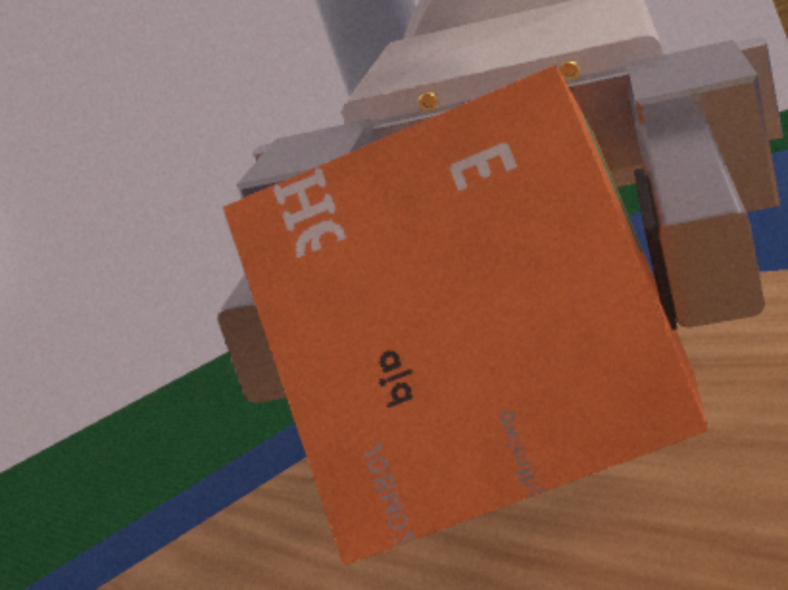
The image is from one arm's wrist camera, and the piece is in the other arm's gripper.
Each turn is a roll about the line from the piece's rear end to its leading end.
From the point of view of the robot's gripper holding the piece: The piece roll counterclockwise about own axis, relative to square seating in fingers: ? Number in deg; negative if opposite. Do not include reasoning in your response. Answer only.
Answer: -11

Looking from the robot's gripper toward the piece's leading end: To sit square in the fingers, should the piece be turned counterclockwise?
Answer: yes
